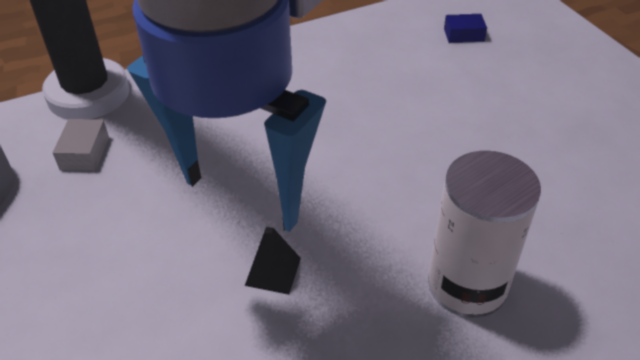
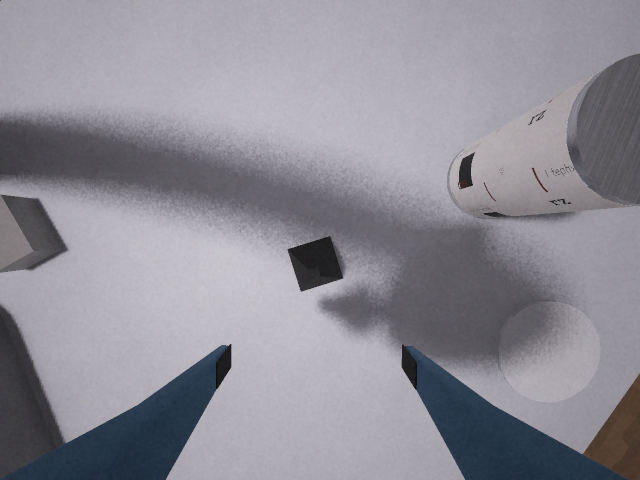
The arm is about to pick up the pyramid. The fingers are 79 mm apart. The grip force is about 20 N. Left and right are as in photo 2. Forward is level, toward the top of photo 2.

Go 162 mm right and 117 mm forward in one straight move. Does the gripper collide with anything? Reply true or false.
true
